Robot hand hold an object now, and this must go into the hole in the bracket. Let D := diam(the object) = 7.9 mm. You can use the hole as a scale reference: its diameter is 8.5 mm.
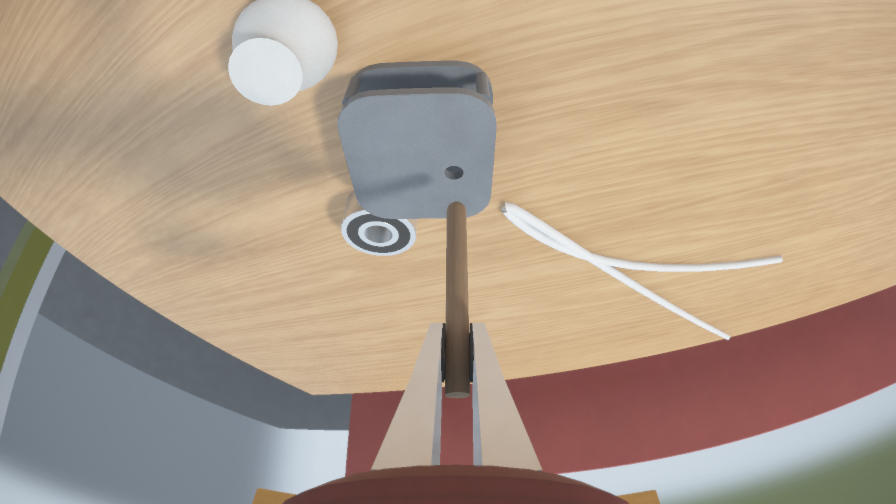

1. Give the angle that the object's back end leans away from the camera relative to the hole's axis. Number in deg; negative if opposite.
1

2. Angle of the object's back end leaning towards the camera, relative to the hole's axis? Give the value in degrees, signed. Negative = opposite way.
-1

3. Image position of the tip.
(456, 203)

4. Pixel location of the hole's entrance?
(453, 172)

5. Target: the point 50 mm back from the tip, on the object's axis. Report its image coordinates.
(457, 315)

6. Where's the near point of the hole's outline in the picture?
(453, 165)

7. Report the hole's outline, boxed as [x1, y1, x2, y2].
[444, 165, 463, 179]

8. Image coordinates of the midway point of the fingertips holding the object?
(457, 335)

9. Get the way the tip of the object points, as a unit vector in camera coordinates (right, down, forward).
[0.01, -0.83, 0.56]

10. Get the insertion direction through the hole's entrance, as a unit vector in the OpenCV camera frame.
[0.01, -0.82, 0.57]

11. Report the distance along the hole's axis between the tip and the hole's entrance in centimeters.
1.92 cm

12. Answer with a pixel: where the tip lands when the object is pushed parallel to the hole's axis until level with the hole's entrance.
(456, 171)

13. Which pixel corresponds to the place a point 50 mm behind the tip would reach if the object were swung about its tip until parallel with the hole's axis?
(456, 314)

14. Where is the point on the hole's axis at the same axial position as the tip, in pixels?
(453, 205)
